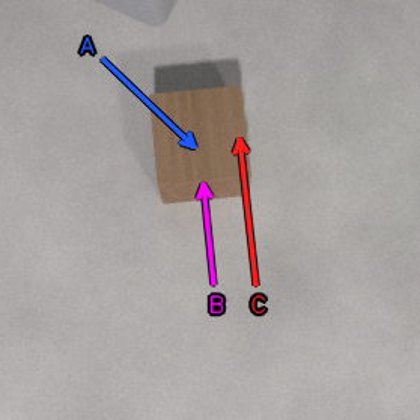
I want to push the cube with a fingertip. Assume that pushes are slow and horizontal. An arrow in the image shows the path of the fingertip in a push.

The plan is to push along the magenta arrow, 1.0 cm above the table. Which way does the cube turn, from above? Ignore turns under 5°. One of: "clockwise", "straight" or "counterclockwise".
straight

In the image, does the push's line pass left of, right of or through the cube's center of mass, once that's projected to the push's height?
Through it

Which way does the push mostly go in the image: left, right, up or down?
up

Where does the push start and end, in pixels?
From (213, 283) to (203, 184)
